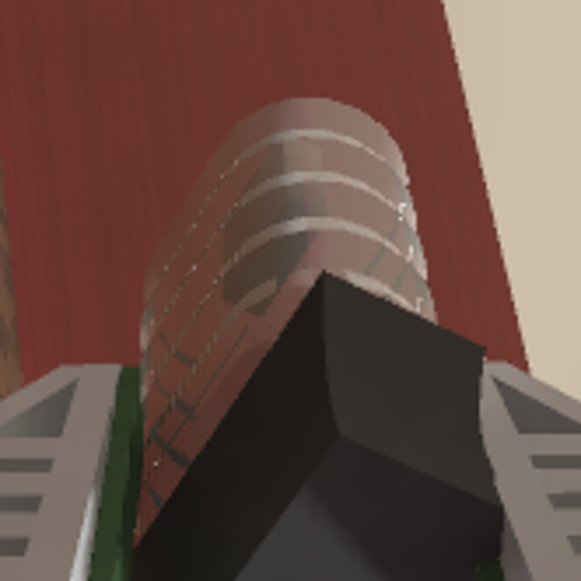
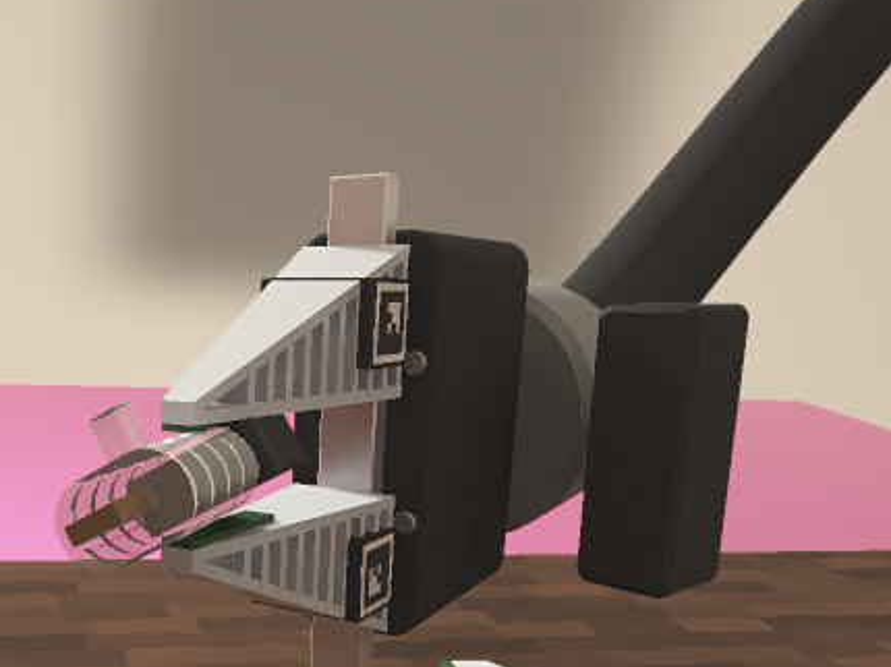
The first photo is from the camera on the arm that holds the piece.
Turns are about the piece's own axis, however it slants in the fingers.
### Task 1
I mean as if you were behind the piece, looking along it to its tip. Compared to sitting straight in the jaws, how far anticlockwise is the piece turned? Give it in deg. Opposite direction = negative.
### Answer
-30
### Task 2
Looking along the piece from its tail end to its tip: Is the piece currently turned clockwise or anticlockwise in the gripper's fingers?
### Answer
clockwise
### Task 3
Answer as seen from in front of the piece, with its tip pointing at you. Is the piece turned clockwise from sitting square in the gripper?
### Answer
no
